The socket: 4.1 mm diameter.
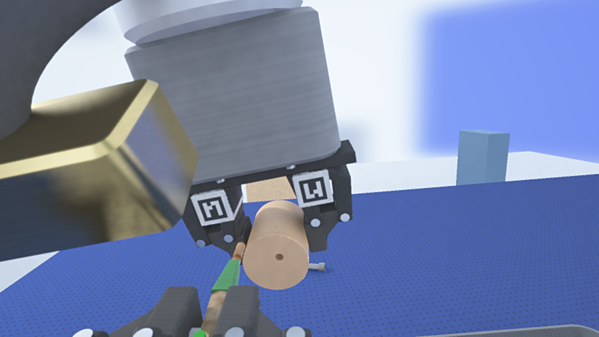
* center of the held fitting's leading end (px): (241, 245)
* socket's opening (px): (279, 257)
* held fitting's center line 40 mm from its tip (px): (214, 325)
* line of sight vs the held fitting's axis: 37 deg
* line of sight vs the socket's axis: 38 deg
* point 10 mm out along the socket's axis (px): (277, 271)
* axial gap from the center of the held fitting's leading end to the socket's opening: 1.20 cm
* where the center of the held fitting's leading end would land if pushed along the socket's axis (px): (246, 230)
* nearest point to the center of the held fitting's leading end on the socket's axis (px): (277, 274)
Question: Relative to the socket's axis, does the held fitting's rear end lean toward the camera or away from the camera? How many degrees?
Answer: 0 deg
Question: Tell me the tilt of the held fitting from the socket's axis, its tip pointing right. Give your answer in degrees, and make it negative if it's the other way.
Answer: 0
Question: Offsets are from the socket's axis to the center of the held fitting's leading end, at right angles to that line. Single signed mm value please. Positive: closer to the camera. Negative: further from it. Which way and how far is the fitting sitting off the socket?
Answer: 11.5
